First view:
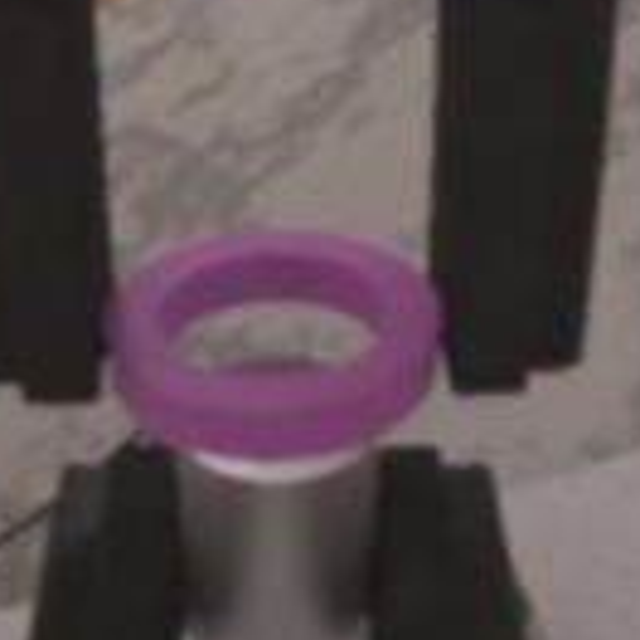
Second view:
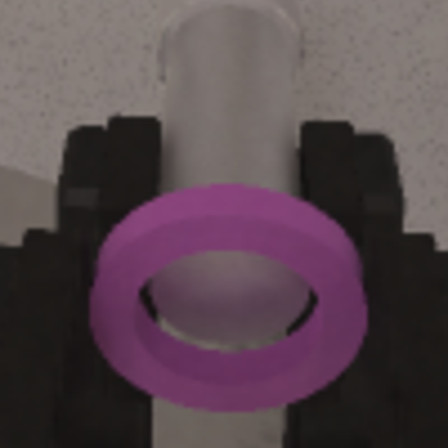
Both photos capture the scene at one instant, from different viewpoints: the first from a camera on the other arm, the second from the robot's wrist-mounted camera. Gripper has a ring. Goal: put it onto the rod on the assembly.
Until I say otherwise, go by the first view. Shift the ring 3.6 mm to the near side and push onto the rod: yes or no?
Yes. It's already straight, so go ahead.

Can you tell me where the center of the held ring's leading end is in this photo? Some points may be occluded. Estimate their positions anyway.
(274,362)

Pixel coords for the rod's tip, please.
(277,415)

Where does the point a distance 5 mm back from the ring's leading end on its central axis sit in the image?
(272,317)

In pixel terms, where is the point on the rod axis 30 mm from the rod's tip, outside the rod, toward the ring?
(277,119)

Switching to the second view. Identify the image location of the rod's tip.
(230,289)

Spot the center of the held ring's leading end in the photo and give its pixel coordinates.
(229,287)

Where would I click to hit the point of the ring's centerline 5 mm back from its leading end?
(227,317)

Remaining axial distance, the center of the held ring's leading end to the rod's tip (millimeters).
3.4 mm

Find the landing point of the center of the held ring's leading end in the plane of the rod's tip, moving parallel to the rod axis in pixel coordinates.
(229,267)

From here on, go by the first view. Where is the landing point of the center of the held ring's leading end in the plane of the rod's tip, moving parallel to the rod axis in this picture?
(274,391)
